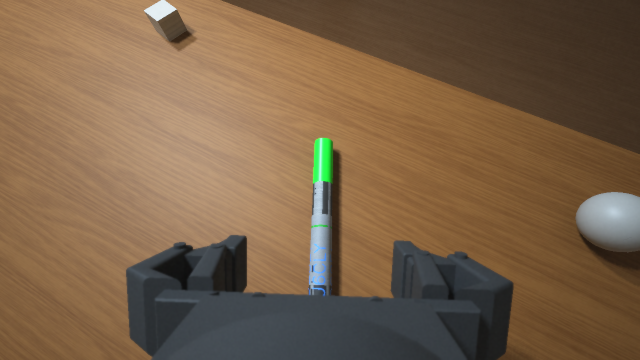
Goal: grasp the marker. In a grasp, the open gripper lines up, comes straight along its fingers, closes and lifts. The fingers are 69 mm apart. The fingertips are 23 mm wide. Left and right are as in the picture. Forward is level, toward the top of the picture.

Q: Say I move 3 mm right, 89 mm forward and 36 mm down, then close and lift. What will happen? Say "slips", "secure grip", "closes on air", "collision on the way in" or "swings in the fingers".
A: closes on air

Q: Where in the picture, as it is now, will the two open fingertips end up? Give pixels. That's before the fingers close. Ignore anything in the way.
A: [276, 140] and [371, 143]

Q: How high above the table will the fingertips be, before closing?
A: 44 mm

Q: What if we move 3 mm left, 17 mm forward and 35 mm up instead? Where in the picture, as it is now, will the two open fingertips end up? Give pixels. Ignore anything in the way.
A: [219, 204] and [400, 210]

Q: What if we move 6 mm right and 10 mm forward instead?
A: [261, 240] and [401, 245]

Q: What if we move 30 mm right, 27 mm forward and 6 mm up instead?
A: [310, 204] and [450, 208]

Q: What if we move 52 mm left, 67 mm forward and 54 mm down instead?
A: [205, 179] and [296, 181]

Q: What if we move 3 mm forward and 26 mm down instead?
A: [259, 261] and [380, 265]

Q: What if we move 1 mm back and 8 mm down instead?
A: [251, 265] and [388, 270]

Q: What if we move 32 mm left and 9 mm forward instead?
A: [183, 243] and [324, 247]
